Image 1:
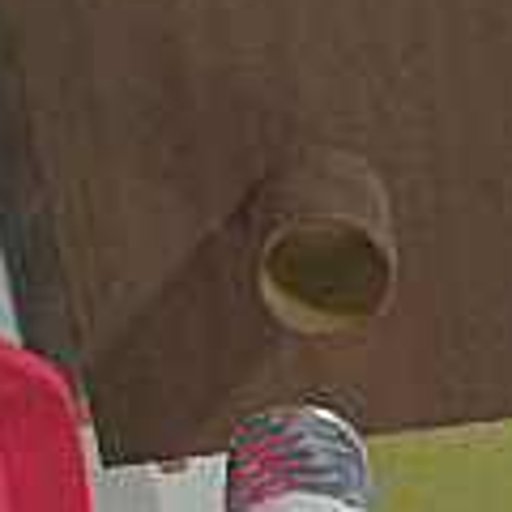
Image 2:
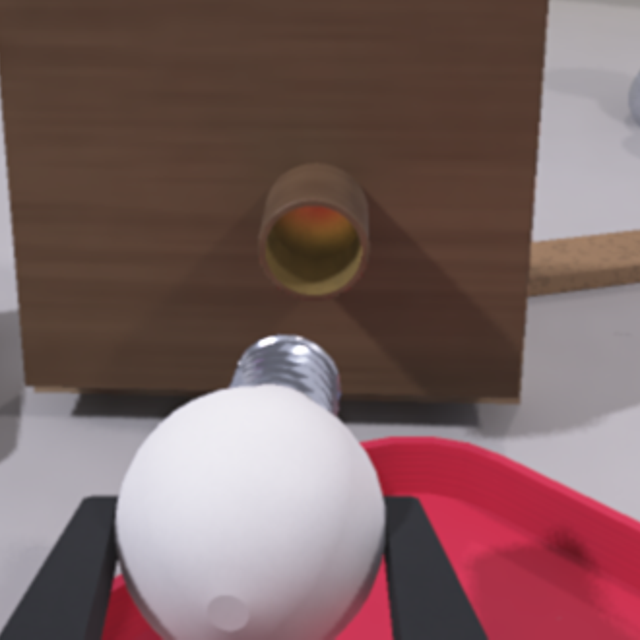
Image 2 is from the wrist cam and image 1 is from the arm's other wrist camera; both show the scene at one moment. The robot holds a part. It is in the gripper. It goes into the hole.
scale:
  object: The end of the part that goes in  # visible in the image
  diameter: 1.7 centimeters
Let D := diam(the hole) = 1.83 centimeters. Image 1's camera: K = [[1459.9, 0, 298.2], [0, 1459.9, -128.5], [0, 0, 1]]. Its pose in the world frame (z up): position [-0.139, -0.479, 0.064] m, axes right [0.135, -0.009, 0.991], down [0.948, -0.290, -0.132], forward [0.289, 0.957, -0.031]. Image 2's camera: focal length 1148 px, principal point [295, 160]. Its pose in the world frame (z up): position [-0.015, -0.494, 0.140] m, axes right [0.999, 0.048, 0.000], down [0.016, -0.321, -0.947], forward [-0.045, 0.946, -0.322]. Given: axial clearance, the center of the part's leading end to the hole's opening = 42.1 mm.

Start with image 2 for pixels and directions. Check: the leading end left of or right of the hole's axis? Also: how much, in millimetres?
2.2 mm left
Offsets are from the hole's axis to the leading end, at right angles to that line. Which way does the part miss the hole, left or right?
left
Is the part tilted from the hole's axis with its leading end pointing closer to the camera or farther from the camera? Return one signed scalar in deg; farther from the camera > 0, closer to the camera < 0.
1.0
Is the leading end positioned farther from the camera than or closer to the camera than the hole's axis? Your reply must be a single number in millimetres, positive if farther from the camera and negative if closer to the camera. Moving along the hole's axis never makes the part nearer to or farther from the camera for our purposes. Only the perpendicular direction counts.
4.3
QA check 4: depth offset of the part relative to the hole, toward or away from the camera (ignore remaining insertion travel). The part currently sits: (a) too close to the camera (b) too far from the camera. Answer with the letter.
b
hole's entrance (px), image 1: [324, 278]
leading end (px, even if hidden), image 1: [296, 465]
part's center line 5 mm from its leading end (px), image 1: [297, 492]
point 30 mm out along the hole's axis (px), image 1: [331, 412]
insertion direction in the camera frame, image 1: [-0.01, -0.29, 0.96]
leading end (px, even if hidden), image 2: [288, 381]
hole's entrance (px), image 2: [313, 251]
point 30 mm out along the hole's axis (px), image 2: [307, 323]
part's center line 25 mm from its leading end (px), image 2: [265, 469]
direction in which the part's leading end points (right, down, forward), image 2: [0.12, -0.30, 0.95]
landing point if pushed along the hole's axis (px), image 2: [300, 270]
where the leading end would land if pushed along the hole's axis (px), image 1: [294, 267]
